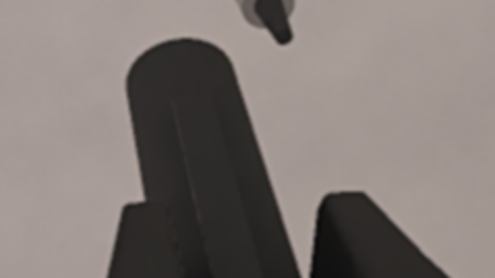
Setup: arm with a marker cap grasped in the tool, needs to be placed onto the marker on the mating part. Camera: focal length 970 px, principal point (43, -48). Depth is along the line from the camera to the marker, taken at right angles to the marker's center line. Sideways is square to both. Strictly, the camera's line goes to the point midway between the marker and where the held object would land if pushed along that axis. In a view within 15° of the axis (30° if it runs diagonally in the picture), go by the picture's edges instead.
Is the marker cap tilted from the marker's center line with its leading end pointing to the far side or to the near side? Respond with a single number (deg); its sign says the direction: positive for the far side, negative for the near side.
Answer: -6

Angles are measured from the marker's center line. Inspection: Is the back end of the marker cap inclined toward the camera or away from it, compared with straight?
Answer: The back end is inclined 6° away from the camera.

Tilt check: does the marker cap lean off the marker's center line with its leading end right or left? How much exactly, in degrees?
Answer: Right, 2 deg

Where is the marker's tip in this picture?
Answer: (284, 37)

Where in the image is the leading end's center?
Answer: (179, 80)

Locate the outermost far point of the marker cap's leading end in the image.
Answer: (196, 117)

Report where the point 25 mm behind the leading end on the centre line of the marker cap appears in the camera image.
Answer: (224, 262)

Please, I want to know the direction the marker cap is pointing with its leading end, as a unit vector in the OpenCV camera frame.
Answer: [-0.04, -0.53, 0.85]

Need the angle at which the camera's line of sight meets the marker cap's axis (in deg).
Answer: 41 deg

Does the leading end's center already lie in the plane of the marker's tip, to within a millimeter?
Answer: Yes

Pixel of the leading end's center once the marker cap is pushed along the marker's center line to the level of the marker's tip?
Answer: (178, 76)

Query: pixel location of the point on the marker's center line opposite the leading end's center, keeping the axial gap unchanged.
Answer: (286, 41)
